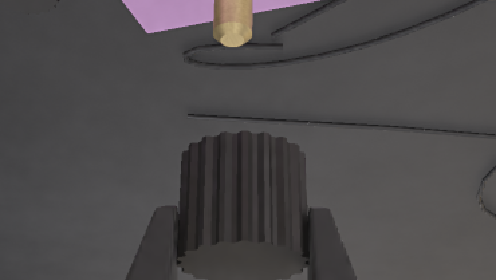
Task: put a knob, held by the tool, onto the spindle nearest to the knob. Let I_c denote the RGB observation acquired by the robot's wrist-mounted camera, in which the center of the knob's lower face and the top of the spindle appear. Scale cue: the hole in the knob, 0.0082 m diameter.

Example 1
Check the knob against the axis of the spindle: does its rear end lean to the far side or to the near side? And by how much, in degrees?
0 deg
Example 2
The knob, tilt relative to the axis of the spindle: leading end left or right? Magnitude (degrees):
1 deg left
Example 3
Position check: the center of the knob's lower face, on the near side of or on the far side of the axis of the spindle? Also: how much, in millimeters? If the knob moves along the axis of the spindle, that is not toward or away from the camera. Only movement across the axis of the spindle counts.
2 mm to the near side
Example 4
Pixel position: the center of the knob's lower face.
[243, 159]
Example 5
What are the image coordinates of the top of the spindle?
[232, 40]
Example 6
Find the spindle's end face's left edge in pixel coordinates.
[220, 40]
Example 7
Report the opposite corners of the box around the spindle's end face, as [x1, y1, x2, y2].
[220, 33, 244, 47]
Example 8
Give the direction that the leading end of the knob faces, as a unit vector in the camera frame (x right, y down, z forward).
[-0.01, -0.85, 0.52]
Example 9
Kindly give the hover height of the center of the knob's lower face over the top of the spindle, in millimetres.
27
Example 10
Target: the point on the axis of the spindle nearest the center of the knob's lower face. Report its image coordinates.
[228, 165]
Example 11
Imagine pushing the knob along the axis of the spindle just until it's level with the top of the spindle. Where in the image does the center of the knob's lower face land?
[245, 33]
